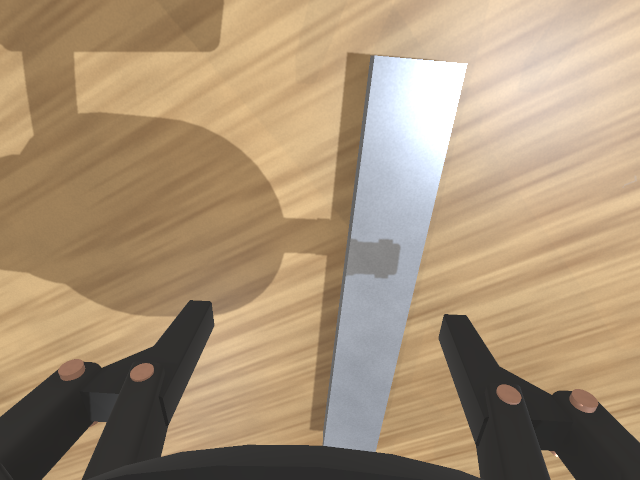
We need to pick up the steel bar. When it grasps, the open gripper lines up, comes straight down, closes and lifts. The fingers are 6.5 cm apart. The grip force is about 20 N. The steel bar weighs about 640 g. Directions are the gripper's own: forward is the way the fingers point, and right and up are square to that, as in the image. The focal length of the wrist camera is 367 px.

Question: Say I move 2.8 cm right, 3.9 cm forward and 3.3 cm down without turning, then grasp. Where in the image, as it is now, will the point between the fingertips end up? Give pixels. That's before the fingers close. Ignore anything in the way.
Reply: (392, 326)

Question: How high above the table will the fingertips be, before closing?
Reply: 1.4 cm

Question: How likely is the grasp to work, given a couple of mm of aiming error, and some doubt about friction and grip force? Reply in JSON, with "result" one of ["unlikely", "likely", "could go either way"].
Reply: {"result": "could go either way"}

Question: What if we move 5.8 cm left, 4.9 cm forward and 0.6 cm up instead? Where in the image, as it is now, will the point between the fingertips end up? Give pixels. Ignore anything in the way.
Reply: (186, 221)
